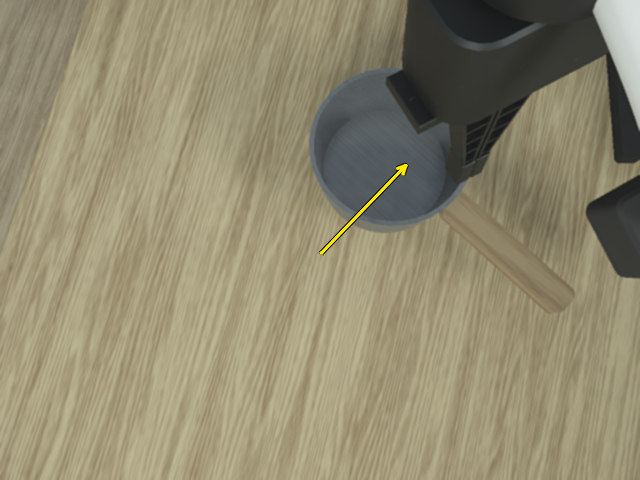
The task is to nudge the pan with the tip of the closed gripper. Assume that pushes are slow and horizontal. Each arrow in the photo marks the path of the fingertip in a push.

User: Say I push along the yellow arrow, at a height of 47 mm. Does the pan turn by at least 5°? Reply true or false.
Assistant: true
